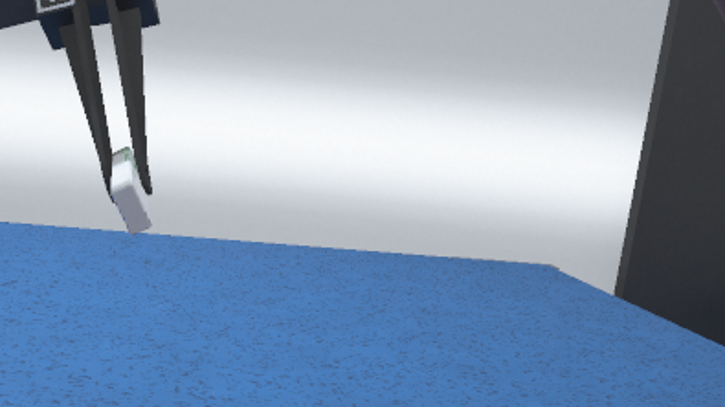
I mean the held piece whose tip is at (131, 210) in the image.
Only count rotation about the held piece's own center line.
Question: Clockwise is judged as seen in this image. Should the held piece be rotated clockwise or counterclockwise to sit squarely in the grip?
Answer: Clockwise
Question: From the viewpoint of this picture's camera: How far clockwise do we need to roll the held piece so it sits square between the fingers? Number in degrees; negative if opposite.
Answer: 11
